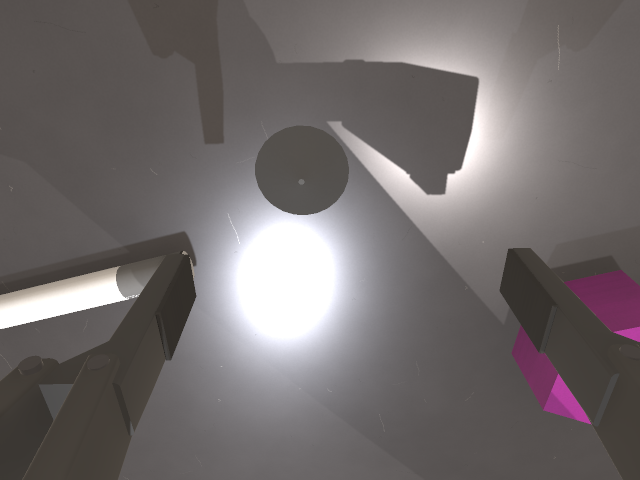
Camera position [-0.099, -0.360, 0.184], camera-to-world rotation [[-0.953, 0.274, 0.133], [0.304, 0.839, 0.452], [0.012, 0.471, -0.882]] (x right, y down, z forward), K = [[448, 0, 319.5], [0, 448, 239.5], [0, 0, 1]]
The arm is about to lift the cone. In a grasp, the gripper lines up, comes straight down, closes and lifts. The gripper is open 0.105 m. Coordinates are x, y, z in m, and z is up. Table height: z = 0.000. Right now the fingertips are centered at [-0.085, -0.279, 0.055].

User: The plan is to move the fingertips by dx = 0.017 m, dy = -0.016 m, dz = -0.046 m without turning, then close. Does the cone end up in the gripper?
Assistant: No

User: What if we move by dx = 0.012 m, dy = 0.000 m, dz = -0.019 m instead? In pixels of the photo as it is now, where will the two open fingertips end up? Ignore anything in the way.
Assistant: [175, 256] and [451, 251]
